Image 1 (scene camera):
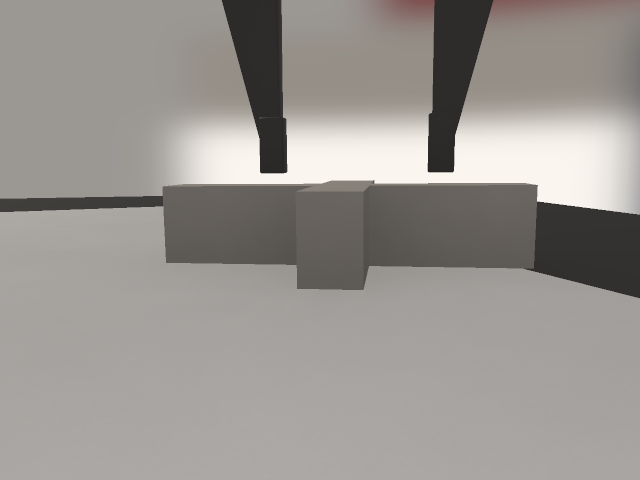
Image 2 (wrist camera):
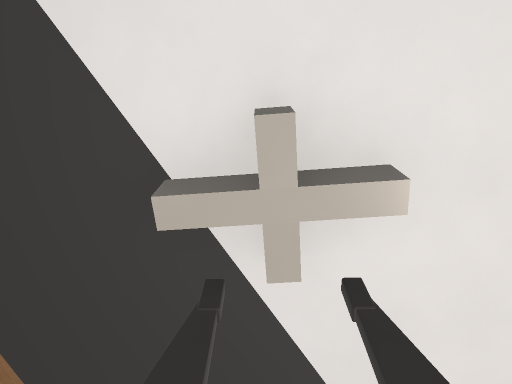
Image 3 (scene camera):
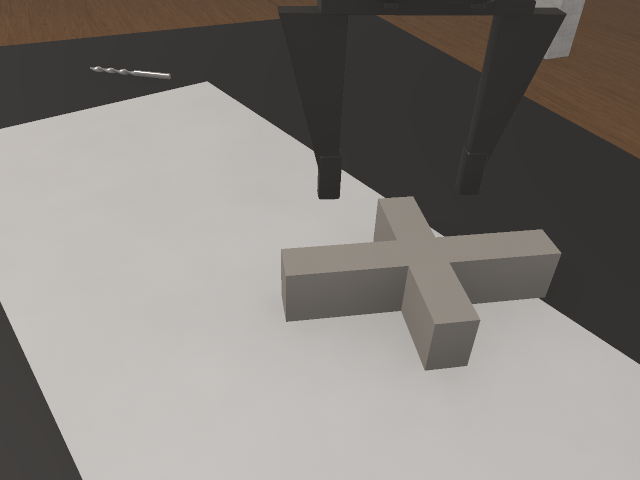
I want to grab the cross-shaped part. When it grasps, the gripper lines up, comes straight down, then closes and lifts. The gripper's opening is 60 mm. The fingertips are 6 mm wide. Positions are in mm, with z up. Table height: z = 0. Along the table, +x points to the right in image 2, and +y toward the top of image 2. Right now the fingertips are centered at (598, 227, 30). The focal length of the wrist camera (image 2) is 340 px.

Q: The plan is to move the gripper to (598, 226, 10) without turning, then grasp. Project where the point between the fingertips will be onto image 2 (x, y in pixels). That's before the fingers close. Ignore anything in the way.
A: (280, 266)

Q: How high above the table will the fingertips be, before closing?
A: 10 mm

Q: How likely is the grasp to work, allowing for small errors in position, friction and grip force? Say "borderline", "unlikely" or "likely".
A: borderline

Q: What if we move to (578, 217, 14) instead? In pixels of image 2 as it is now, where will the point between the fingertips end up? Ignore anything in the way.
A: (245, 284)
